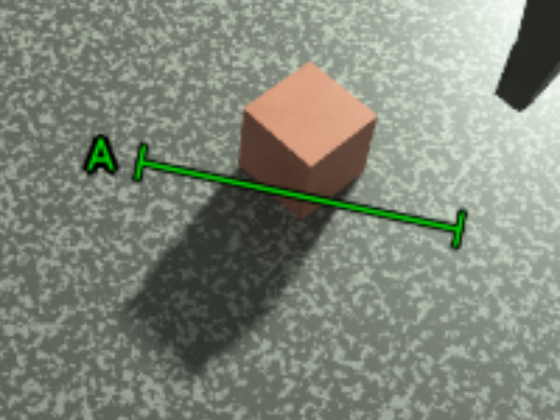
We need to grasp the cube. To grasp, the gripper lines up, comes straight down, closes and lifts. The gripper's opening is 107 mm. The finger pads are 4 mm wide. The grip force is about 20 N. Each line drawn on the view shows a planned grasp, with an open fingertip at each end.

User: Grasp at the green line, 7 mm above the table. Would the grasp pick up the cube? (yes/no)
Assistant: no
